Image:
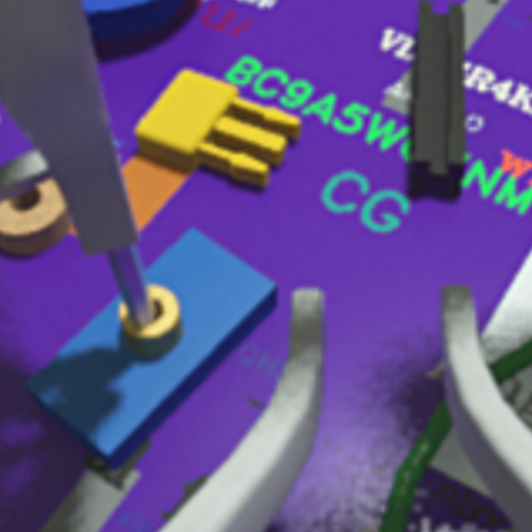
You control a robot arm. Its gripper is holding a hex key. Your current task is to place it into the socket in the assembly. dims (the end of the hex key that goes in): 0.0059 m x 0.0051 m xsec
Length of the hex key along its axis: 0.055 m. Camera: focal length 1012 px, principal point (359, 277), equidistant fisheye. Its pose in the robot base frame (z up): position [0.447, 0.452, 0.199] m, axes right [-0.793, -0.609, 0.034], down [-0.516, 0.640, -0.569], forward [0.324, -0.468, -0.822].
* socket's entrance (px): (148, 310)
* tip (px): (142, 314)
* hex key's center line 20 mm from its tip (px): (124, 258)
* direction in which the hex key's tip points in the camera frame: [0.00, 0.56, 0.83]
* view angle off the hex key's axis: 34 deg
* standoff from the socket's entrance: 0.000 m
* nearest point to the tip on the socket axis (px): (148, 310)
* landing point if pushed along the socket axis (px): (143, 315)

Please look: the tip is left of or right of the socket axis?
left

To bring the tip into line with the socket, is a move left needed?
no

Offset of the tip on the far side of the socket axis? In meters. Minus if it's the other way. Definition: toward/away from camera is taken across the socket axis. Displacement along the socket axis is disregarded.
-0.001

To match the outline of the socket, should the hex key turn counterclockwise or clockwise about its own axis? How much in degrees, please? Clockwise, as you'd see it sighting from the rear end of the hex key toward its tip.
Can't tell exactly from this view: probably between 3 deg clockwise and 30 deg counterclockwise. I'd look again from closer, or from another side.

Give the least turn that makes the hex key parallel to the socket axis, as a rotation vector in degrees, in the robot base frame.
[2, -1, 0]

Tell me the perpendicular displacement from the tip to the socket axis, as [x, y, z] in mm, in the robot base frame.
[-0.1, -1.6, 0.0]

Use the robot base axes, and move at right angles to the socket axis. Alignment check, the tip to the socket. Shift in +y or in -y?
-y

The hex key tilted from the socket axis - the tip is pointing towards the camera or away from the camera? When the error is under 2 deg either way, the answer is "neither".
neither

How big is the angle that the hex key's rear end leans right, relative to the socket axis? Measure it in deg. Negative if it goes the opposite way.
-2

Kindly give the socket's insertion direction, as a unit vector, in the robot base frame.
[0.00, 0.00, -1.00]
